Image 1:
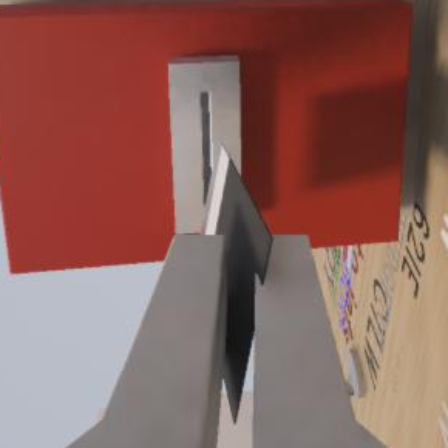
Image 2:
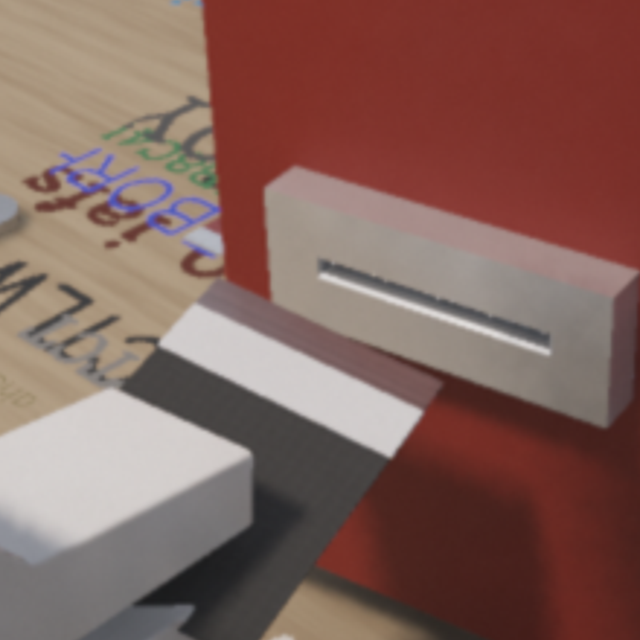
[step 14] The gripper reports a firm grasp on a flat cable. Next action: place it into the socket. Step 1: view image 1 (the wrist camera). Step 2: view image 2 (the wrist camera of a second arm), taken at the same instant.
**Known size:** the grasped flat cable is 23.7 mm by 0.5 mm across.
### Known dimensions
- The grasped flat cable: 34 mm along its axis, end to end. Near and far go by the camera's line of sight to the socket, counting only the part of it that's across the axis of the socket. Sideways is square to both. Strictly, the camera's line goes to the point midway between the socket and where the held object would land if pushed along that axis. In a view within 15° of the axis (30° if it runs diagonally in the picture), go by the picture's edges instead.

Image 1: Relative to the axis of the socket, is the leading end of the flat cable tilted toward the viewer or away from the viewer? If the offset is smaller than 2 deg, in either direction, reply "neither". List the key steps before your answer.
Leading end at [208, 198]
30 mm back along its center line: [245, 309]
If it were straight, that would be at [209, 329]
The difference has a component of 14.9 px toward the viewer
At about 6.77 px/mm, that's 14.9 / 6.77 = 2.2 mm
Its tail end leans asin(2.2 / 30) = 4° that way, so its leading end points away from the viewer
Answer: Away
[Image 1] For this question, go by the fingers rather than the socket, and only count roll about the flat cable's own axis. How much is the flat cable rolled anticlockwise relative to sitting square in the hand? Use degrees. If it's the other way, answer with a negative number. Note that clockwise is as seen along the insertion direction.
-11
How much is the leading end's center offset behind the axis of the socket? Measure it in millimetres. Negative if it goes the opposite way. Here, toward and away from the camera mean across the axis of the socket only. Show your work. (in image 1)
Image 1: leading end at [208, 198], socket at [206, 150]
Image 2: leading end at [328, 330], socket at [430, 304]
Let g be the gap along the axis, d the offset away from image 1's camera, and s the offset to the right in image 1
s ≈ 0.2 mm
In image 1 it looks 8.8 mm out along the axis: 0.44 g + 0.9 d = 8.8
In image 2 it looks 8.5 mm out along the axis: 0.71 g + 0.44 d + 0.55 s = 8.5
Solving: g = 8.3 mm, d = 5.7 mm
Answer: +5.7
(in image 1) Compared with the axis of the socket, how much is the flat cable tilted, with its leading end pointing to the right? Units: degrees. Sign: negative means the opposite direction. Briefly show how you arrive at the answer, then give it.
Leading end at [208, 198]
30 mm back along its center line: [245, 309]
If it were straight, that would be at [209, 329]
The difference has a component of 35.9 px to the right
At about 7.95 px/mm, that's 35.9 / 7.95 = 4.5 mm
Its tail end leans asin(4.5 / 30) = 9° that way, so its leading end points to the left
Answer: -9
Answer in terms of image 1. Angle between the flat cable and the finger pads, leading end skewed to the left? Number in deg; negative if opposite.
+16
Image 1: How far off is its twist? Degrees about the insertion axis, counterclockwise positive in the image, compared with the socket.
-12
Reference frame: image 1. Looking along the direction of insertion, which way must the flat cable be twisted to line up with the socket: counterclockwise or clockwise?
counterclockwise
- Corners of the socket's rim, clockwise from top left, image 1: [200, 92], [209, 92], [212, 205], [204, 205]
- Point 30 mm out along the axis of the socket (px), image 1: [207, 246]
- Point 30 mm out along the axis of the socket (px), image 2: [233, 478]
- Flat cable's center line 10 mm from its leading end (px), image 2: [271, 401]
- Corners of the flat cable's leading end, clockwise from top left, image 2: [222, 278], [439, 380], [438, 384], [222, 282]
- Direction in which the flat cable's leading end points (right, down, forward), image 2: [0.49, -0.60, 0.63]
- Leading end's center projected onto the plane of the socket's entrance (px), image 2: [378, 288]
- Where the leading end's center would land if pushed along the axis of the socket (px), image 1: [207, 176]
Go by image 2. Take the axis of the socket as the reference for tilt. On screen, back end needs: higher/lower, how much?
Higher, 9°
